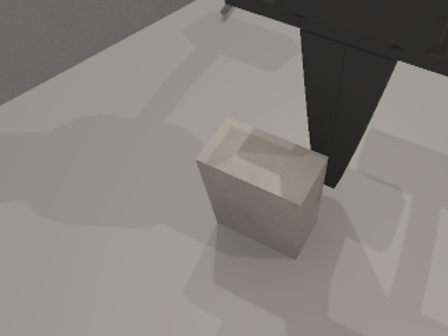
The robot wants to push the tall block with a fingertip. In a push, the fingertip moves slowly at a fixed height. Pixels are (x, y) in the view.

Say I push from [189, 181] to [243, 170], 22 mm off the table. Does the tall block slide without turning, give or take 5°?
No.
